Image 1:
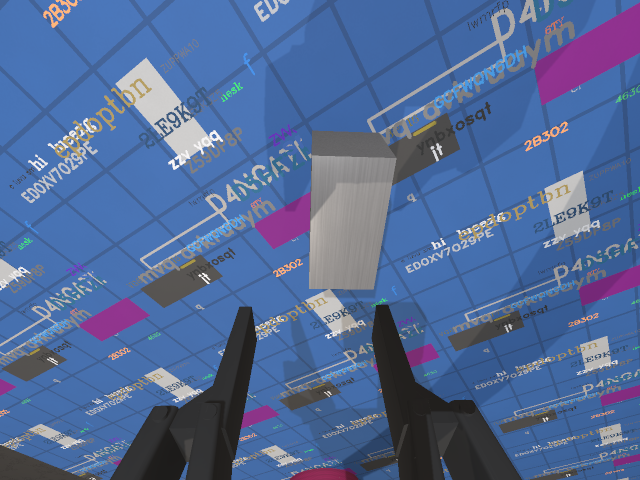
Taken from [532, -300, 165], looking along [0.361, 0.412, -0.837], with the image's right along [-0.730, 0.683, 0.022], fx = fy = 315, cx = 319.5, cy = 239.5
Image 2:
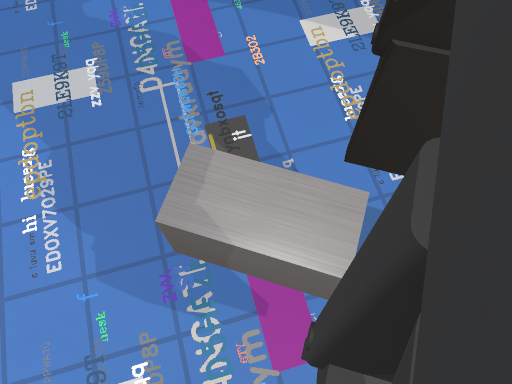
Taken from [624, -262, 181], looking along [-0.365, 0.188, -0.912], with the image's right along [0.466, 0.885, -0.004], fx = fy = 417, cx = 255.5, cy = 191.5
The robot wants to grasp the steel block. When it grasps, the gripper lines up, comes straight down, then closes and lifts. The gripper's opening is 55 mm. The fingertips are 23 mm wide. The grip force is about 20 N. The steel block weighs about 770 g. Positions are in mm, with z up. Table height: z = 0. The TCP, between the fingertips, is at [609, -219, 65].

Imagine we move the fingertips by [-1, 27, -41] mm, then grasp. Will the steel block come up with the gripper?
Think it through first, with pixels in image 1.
Open fingertips: [299, 292] and [390, 291]
Their height above the table: 23 mm
Way in: clear.
Between the pads: nothing. They close 5 mm to the side of it.
Answer: No

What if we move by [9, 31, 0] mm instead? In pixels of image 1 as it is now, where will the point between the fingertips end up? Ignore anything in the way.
[344, 361]
